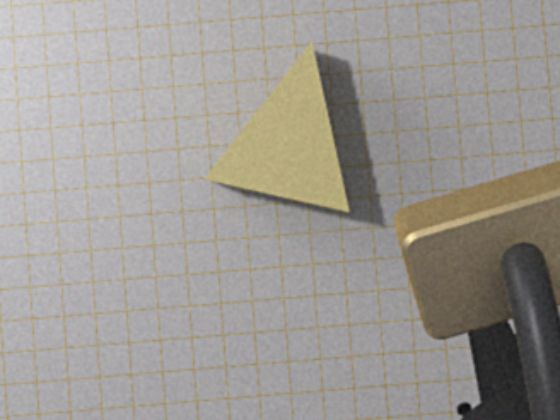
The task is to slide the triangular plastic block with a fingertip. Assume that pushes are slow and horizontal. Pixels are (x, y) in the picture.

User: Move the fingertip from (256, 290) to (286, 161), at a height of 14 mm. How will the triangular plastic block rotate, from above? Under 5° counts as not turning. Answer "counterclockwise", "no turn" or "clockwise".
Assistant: no turn

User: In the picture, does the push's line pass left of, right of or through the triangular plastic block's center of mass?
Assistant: Through it

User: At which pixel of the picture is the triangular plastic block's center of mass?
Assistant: (290, 146)
